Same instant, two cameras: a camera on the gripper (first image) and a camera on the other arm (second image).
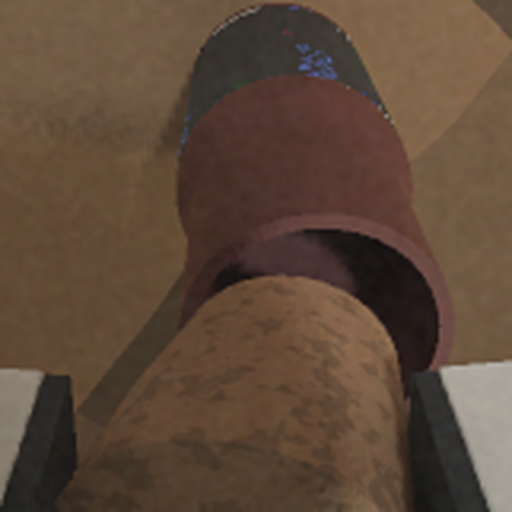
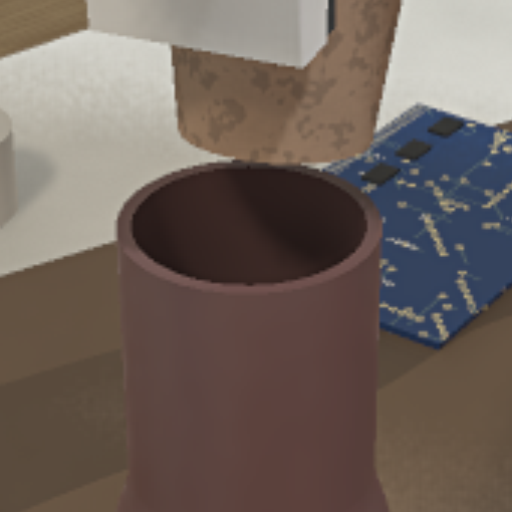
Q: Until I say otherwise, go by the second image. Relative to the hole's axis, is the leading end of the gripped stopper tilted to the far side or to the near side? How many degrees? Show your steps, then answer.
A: If it were straight, the gripped stopper would be seen about 62° from end-on
It's seen about 72° from end-on
Its tail end leans 72 - 62 = 10° to the far side, so its leading end points to the near side
=> Near side, 10°
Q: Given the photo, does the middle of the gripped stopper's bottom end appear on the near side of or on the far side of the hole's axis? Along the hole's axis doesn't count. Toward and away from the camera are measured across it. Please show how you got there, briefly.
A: The second image: leading end at x=275, y=133, hole at x=249, y=223
The first image: leading end at x=287, y=370, hole at x=317, y=337
Let g be the gap along the axis, d the offset away from the second image's camera, and s the offset to the right in the second image
s ≈ 3.0 mm
In the second image it looks 9.9 mm out along the axis: 0.86 g + 0.5 d = 9.9
In the first image it looks -3.4 mm across the axis (right is positive): -0.97 d - 0.24 s = -3.4
Solving: g = 9.9 mm, d = 2.8 mm
=> Far side
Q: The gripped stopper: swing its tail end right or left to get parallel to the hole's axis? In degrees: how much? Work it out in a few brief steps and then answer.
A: Leading end at x=275, y=133
10 mm back along its center line: x=280, y=45
If it were straight, that would be at x=275, y=50
The difference has a component of 5.6 px right
At about 9.23 px/mm, that's 5.6 / 9.23 = 0.6 mm
Its tail end leans asin(0.6 / 10) = 3° that way, so its leading end points left
=> Left, 3°
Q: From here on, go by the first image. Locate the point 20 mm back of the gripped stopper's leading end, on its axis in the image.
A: x=253, y=488
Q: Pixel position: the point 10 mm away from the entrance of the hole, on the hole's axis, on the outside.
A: x=325, y=383
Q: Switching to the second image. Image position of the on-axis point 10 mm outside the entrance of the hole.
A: x=248, y=144
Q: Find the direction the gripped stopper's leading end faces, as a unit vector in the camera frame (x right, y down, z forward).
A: [-0.08, 0.92, 0.38]
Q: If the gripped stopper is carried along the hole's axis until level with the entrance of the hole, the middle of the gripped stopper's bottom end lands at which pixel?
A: x=275, y=210
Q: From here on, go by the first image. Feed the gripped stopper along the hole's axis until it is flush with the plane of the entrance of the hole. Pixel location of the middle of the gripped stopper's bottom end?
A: x=283, y=324
